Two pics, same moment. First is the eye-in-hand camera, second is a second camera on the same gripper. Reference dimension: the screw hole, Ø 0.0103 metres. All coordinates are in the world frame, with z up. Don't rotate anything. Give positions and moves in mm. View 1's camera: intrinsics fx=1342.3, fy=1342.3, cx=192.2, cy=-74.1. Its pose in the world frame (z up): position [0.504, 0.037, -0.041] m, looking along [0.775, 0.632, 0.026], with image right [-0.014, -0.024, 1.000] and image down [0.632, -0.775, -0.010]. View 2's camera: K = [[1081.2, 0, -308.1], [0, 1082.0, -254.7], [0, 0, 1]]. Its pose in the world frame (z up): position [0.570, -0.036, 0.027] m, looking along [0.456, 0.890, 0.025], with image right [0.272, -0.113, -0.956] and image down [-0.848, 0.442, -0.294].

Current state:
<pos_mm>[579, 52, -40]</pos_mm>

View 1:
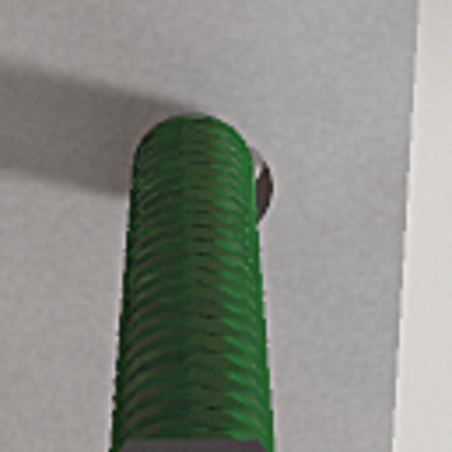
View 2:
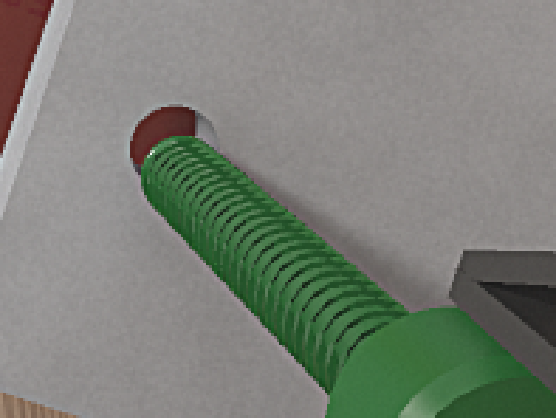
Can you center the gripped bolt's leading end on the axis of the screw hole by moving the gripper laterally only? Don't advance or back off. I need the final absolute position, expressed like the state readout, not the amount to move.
[581, 51, -39]
